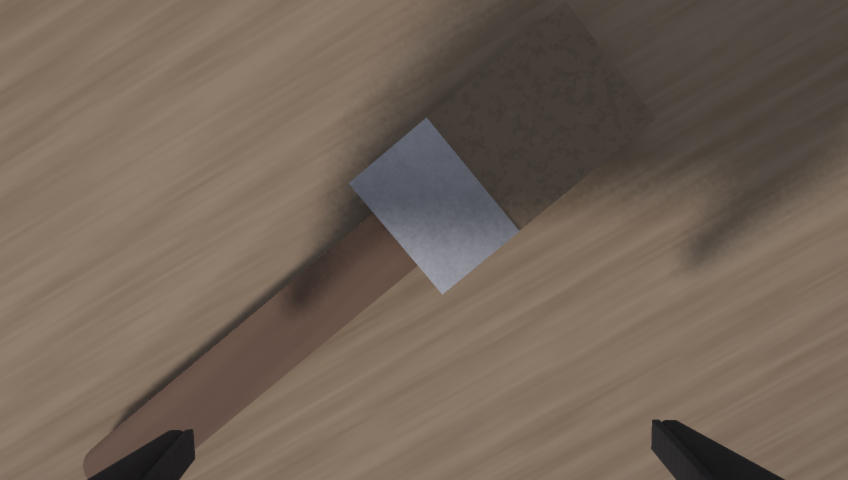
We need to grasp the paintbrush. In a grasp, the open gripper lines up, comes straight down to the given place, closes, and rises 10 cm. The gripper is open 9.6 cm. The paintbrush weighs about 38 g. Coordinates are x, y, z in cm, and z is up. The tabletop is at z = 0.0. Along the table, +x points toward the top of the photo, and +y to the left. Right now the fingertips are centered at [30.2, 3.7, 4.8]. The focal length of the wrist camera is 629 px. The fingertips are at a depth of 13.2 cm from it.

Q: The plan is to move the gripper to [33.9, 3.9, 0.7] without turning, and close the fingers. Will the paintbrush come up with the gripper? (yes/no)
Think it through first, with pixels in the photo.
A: Open fingertips: [239, 244] and [595, 237]
Their height above the table: 0.7 cm
Way in: clear.
The fingers overlap it by 0.6 cm from their tips.
Width at the pads: 5.1 cm
Once gripped, the pads press on it about 25° from head-on.
Weight: about 38 g
Center of mass: [387, 244], 0.8 cm horizontally from the middle of where it's gripped
The pads can hold that.
Answer: yes
